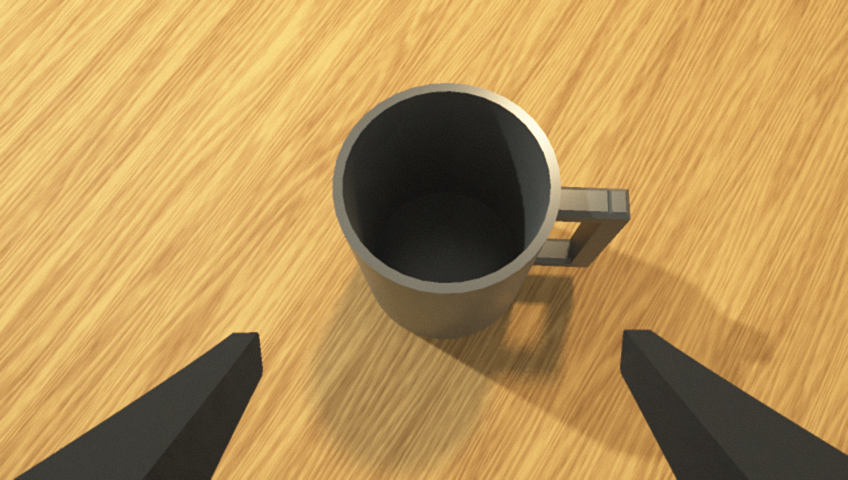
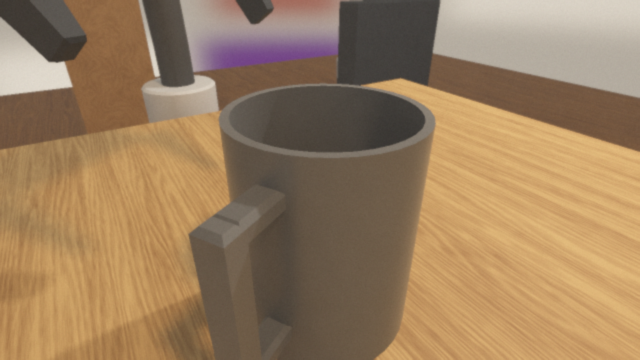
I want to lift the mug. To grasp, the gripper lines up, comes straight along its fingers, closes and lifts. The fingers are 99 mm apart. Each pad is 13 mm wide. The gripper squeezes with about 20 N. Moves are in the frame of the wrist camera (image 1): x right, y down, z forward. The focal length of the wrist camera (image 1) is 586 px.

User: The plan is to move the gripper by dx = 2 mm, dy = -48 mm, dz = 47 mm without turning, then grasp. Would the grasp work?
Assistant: Yes

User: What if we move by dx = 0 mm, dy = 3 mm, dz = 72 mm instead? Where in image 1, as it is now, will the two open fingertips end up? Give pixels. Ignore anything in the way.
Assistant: (311, 324) and (559, 322)

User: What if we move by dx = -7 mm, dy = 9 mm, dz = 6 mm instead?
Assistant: (241, 379) and (588, 377)

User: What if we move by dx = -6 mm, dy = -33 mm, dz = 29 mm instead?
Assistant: (267, 233) and (572, 230)

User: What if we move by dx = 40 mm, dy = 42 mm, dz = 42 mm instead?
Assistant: (408, 450) and (695, 450)

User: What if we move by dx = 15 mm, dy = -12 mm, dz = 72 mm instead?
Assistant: (348, 287) and (598, 285)

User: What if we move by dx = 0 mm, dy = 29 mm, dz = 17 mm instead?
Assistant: (276, 435) and (602, 434)

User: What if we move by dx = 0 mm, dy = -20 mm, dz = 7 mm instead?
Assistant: (267, 278) and (613, 275)

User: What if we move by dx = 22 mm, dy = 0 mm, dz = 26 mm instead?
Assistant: (351, 336) and (662, 334)
